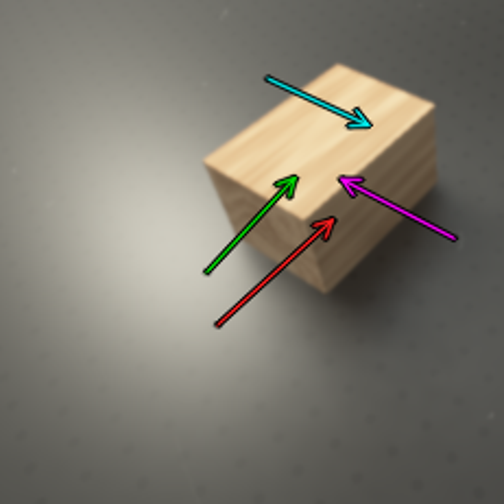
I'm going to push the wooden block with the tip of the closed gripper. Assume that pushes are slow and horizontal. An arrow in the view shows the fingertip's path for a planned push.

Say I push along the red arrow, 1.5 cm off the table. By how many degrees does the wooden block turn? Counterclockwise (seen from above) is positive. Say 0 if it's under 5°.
9
